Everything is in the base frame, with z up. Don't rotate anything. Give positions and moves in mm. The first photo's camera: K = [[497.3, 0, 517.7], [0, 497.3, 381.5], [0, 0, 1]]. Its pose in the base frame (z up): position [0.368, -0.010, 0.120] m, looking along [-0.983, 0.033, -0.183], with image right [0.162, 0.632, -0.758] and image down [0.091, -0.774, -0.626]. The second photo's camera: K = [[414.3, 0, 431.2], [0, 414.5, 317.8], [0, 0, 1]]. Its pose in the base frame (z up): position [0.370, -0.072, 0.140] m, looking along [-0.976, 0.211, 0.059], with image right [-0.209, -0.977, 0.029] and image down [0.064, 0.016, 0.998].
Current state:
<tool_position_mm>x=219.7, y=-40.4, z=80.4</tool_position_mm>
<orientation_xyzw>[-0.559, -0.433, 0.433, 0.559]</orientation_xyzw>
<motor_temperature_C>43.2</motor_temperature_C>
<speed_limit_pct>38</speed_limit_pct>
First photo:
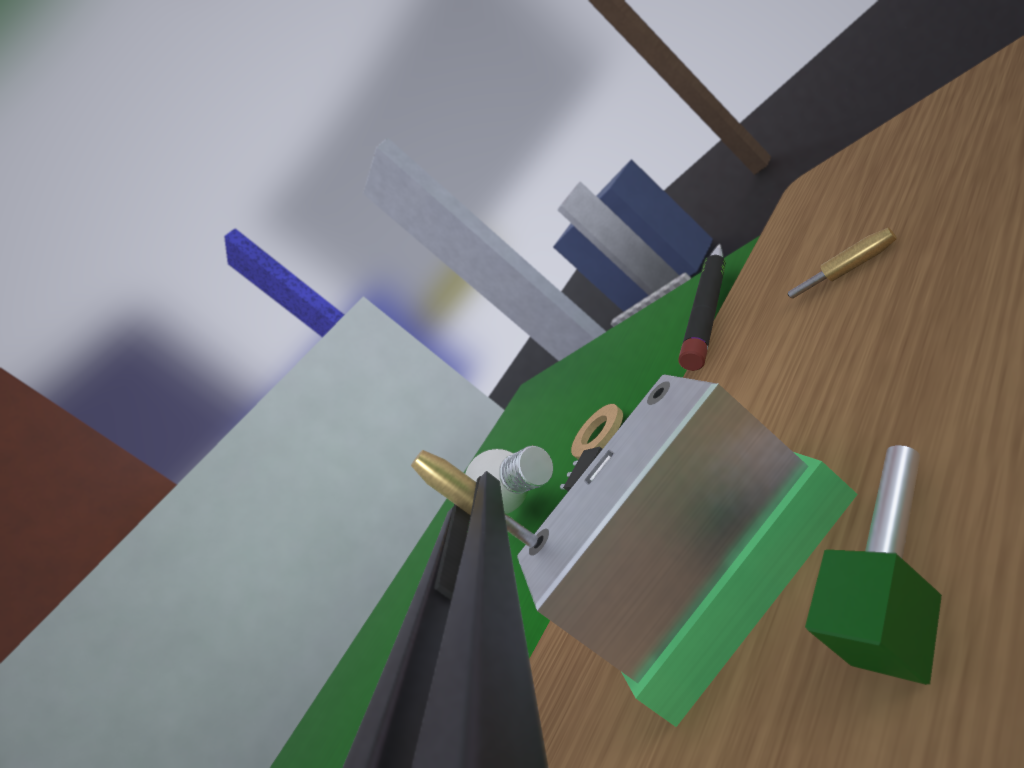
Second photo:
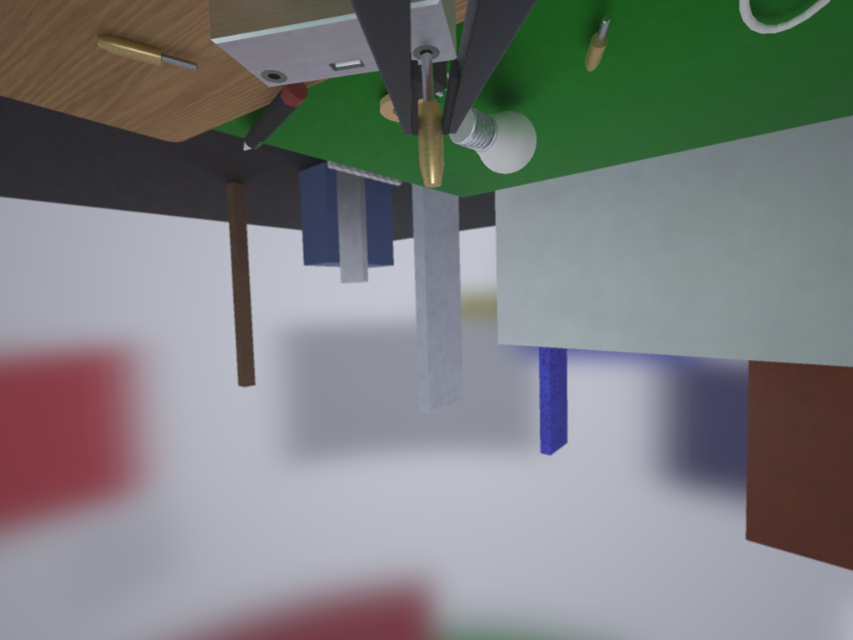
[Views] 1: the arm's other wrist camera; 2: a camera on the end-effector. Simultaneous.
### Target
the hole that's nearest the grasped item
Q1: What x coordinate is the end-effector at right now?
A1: 219.7 mm
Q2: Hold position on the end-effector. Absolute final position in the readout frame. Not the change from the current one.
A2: x=219.7, y=-40.4, z=80.4
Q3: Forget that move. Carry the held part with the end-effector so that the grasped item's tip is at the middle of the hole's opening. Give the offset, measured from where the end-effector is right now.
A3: x=-2.1, y=0.6, z=-1.7
